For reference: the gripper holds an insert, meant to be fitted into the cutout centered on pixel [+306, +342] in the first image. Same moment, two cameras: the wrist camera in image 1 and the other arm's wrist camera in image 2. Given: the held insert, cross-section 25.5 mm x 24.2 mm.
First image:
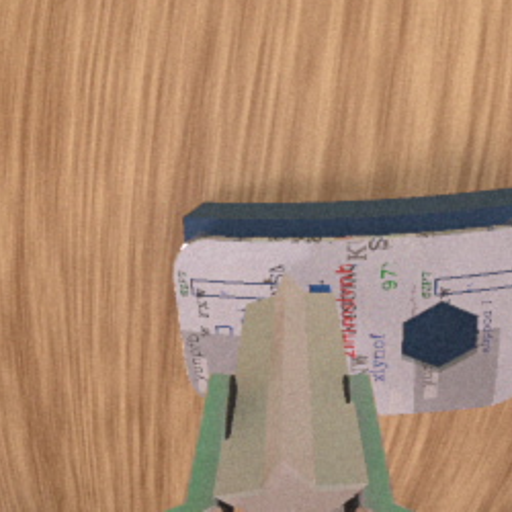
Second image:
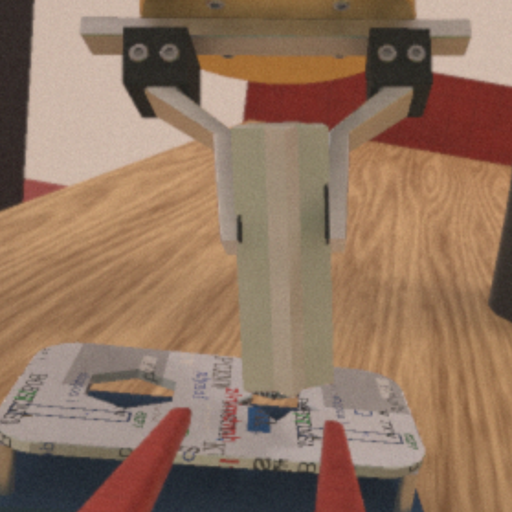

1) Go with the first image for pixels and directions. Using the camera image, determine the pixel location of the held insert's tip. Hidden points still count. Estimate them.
(292, 309)
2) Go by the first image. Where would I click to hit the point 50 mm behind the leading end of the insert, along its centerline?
(292, 424)
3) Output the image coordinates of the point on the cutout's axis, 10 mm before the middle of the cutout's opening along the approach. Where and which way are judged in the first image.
(301, 358)
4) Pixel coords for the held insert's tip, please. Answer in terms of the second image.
(287, 384)
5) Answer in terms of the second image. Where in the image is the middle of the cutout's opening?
(275, 400)
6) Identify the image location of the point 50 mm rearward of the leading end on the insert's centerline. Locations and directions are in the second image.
(281, 211)
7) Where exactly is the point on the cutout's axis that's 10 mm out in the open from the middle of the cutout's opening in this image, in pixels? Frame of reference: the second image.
(280, 371)
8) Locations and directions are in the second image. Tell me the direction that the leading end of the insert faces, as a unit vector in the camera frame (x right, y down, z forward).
[0.00, 0.97, 0.23]
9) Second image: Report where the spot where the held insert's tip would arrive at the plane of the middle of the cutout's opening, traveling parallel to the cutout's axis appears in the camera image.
(280, 431)
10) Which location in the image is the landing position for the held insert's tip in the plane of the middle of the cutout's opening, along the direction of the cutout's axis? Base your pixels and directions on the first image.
(299, 289)
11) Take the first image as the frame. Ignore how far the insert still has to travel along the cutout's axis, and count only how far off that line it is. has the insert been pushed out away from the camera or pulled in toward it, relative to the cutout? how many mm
pulled in toward the camera, 19.3 mm
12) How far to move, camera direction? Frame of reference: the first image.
19.3 mm away from the camera.
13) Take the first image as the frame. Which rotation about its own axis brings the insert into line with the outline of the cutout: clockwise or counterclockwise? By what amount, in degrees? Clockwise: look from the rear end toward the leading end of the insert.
clockwise, 4.6 deg
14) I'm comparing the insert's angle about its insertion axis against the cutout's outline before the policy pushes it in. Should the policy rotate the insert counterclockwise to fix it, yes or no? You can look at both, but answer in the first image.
No.
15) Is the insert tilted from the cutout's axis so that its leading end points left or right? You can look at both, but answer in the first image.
left
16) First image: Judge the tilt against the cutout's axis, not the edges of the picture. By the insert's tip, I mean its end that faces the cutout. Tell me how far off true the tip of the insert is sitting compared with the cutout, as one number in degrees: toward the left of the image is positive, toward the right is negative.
10.2°
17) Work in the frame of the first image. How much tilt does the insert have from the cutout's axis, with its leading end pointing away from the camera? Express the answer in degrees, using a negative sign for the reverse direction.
-0.5
